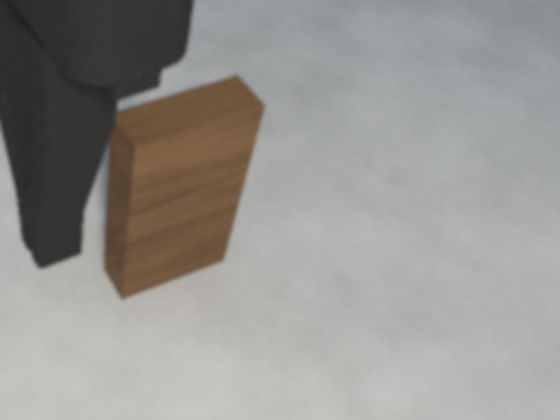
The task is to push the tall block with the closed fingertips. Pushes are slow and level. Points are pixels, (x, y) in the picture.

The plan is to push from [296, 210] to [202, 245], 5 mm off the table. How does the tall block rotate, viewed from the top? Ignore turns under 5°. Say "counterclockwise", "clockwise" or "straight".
straight
